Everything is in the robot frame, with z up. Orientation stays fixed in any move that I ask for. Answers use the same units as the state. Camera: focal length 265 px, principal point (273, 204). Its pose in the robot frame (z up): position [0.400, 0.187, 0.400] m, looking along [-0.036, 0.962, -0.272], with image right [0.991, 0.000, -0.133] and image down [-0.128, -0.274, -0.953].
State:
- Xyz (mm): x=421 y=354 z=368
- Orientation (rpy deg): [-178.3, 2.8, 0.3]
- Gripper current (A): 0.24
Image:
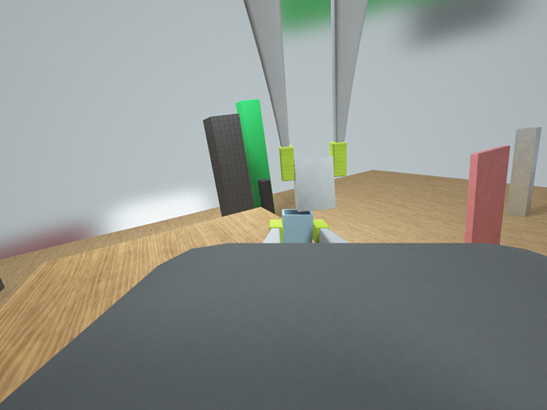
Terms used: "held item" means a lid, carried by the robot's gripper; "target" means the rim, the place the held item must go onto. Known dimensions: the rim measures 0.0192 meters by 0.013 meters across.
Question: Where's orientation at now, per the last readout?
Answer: [-178.3, 2.8, 0.3]
